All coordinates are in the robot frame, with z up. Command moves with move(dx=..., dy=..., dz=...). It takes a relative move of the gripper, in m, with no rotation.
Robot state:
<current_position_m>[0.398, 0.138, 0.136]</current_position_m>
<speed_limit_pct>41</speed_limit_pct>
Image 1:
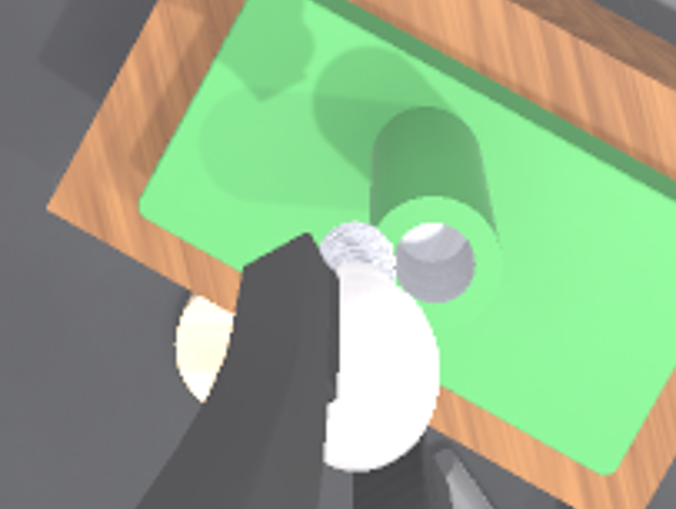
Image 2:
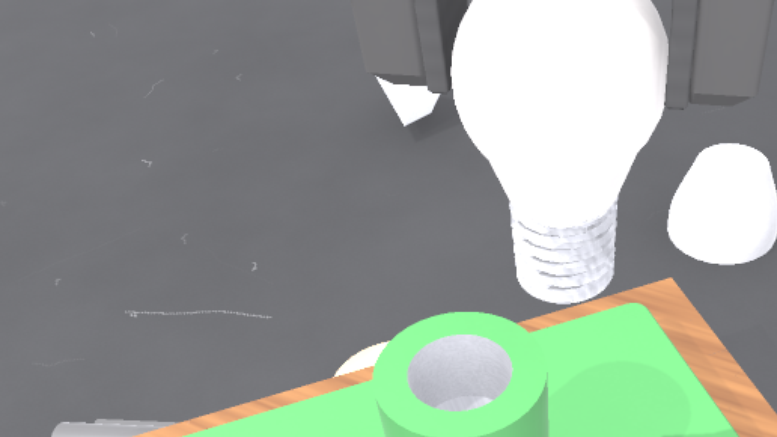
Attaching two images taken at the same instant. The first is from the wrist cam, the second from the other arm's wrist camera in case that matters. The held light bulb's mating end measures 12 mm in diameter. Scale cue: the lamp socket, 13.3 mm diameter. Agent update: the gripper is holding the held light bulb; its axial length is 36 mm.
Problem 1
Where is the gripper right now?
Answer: [0.398, 0.138, 0.136]
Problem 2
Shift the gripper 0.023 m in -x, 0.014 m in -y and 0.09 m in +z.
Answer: move(dx=-0.023, dy=-0.014, dz=0.090)
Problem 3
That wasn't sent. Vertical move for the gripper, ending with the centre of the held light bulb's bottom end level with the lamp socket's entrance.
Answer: move(dx=0.000, dy=0.000, dz=-0.011)
